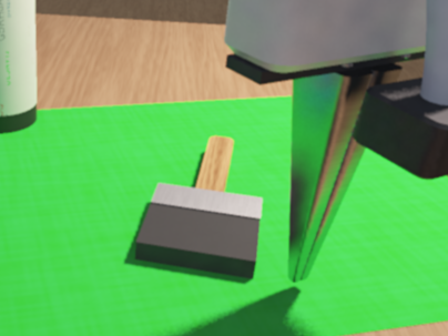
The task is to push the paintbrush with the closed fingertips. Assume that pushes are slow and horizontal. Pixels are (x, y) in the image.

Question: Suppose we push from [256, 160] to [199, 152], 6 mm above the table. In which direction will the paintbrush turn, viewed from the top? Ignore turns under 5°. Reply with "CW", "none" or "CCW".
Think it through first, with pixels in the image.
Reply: In the image, it goes mostly left.
The center of mass is at [206, 207].
The push's line passes above the center of mass.
Pushing left, above the center of mass, turns it counterclockwise.
Answer: CCW
